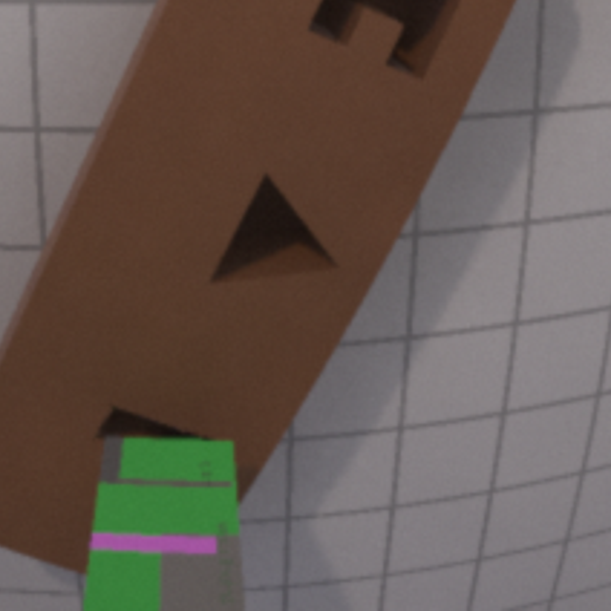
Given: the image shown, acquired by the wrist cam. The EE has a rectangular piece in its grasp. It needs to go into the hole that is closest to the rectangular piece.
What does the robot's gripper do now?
Tilt the rectangular piece's tail end 3 deg to the right and 3 deg nearer to the camera, pivoting on its tip. Twist it 23 deg clockwise, as seen from its tail end. Move the rectangular piece 1.0 mm to the left and 2.4 mm further from the camera. Then push it straight in.
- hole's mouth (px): (161,443)
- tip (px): (168,455)
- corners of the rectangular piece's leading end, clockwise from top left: (105,436), (232,440), (230,472), (106,468)

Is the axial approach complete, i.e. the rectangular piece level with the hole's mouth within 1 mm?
no
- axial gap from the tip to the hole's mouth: 6.2 mm
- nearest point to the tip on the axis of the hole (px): (162,467)
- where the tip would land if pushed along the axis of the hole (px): (167,431)
